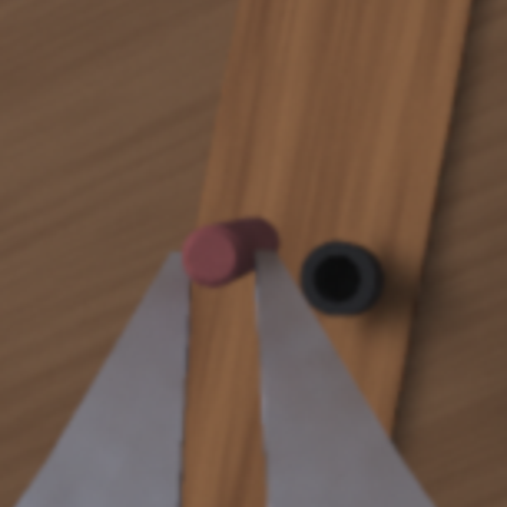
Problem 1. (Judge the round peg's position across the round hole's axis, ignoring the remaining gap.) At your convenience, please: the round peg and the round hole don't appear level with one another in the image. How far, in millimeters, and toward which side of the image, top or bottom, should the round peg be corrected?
Toward the bottom, 4.3 mm
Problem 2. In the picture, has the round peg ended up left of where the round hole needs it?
Yes
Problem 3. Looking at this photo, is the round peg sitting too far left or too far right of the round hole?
It's sitting too far left.
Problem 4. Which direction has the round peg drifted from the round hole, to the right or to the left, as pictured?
It has drifted to the left.
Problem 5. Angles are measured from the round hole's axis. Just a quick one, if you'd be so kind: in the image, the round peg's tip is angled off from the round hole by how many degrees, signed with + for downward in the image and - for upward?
-5°
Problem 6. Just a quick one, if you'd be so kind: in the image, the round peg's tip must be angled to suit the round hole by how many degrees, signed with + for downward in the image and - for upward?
+5°
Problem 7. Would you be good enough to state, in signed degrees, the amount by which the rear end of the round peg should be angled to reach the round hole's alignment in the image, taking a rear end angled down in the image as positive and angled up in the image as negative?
-5°
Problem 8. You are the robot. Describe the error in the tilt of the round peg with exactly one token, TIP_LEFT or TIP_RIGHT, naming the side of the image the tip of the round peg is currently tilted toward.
TIP_LEFT
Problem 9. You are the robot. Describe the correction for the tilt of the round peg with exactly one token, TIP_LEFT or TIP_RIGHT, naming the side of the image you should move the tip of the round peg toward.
TIP_RIGHT
